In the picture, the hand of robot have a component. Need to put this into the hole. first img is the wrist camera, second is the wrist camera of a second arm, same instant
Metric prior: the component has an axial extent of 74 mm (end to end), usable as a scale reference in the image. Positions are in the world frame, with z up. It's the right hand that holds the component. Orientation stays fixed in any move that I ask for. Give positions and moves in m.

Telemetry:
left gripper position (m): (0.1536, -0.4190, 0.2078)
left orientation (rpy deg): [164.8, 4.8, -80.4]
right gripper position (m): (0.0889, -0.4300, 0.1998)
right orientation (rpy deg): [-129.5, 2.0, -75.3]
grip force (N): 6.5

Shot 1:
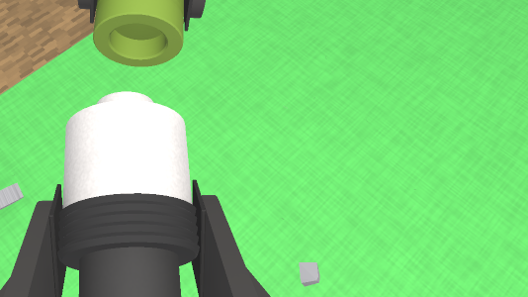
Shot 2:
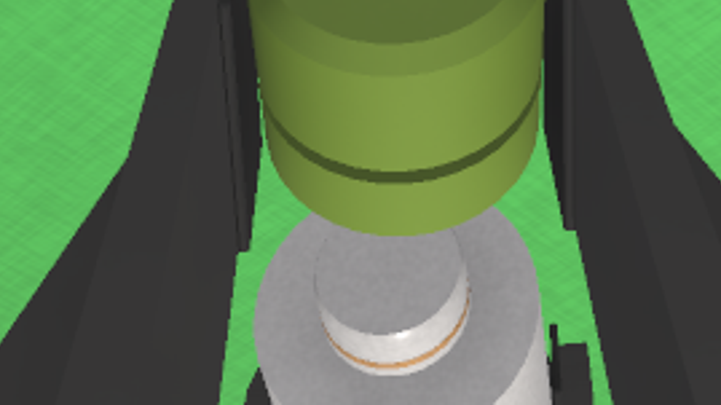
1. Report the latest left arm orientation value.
[164.8, 4.8, -80.4]
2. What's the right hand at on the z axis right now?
0.1998
